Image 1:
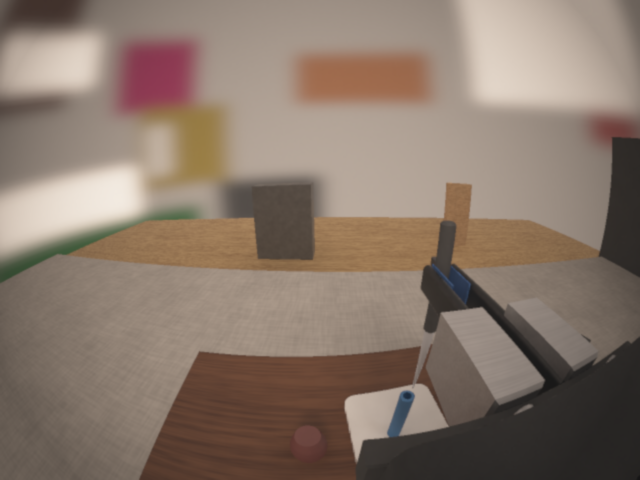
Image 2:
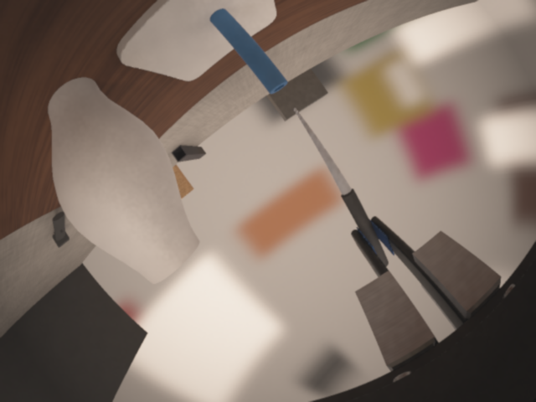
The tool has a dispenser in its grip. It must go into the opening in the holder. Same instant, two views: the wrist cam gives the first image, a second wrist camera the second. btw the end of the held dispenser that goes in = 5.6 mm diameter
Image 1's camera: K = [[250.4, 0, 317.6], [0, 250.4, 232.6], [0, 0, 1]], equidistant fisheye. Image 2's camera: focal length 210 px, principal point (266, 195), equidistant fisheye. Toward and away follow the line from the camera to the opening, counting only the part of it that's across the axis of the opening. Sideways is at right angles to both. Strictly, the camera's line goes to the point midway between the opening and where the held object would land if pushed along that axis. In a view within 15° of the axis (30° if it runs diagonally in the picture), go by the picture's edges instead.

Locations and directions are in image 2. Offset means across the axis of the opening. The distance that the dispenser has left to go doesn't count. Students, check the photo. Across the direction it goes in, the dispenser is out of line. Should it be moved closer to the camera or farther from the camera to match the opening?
Farther

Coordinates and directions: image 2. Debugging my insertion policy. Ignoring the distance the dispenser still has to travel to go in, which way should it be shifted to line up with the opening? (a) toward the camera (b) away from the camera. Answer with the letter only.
b

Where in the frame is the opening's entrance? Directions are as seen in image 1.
(407, 395)

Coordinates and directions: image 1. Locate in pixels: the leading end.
(412, 387)

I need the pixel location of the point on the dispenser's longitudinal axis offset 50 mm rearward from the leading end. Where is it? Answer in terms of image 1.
(431, 324)

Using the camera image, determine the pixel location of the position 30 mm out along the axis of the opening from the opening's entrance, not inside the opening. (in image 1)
(417, 365)

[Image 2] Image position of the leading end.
(294, 108)

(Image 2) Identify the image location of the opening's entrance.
(279, 88)

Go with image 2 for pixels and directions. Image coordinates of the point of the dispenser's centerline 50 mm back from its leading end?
(349, 197)

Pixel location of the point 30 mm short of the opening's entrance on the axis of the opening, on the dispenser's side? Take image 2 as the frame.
(315, 140)

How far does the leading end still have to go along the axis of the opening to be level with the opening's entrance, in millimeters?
12 mm

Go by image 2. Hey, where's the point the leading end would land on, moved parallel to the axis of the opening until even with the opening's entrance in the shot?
(278, 86)

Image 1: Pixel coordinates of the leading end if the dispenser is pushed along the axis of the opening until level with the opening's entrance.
(408, 399)
